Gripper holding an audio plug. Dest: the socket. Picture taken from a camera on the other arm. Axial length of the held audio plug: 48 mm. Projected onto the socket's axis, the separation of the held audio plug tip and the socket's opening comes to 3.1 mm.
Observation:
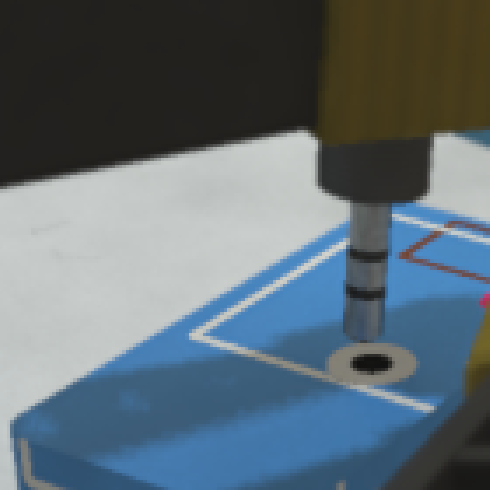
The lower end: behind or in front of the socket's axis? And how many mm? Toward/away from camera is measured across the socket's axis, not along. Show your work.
Lower end at (362,336), socket at (372,363)
Gap along the axis ≈ 3.1 mm
Pushed straight in, it lands at (363,367)
Its miss has a component of 4.0 px toward the viewer
Scale that way ≈ 5.44 px/mm
Offset = 4.0 / 5.44 = 0.7 mm
Final answer: In front, 0.7 mm

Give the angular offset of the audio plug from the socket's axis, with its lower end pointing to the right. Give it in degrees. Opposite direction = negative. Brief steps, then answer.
Lower end at (362,336)
10 mm back along its center line: (370,229)
If it were straight, that would be at (360,231)
The difference has a component of 9.8 px to the right
At about 12.02 px/mm, that's 9.8 / 12.02 = 0.8 mm
Its tail end leans asin(0.8 / 10) = 5° that way, so its lower end points to the left
Final answer: -5

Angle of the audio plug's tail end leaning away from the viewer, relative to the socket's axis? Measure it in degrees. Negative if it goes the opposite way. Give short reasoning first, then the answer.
If it were straight, the audio plug would be seen about 62° from end-on
It's seen about 65° from end-on
Its tail end leans 65 - 62 = 3° away from the viewer, so its lower end points toward the viewer
Final answer: 3
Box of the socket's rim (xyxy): [350, 353, 394, 374]
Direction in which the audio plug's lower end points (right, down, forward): [-0.13, 0.89, 0.43]
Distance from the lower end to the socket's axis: 1.1 mm
